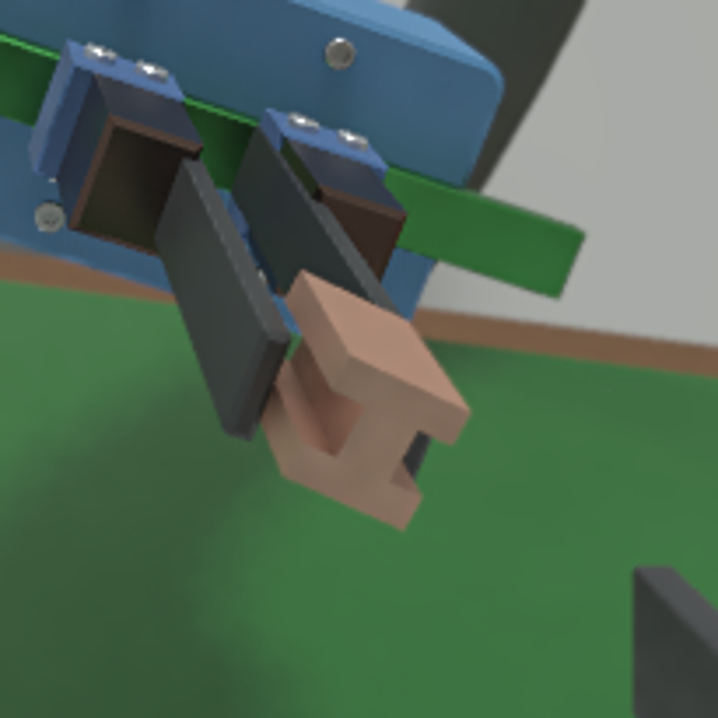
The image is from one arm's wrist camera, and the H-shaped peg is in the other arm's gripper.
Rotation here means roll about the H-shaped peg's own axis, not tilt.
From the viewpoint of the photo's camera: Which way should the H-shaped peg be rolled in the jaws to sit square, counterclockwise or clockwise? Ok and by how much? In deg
8 deg counterclockwise
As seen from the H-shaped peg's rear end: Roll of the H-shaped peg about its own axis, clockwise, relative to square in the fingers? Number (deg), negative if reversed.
-8
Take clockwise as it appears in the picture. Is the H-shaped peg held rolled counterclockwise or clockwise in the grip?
Clockwise
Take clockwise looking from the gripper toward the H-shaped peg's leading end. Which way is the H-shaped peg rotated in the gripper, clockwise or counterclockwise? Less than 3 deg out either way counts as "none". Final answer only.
Counterclockwise
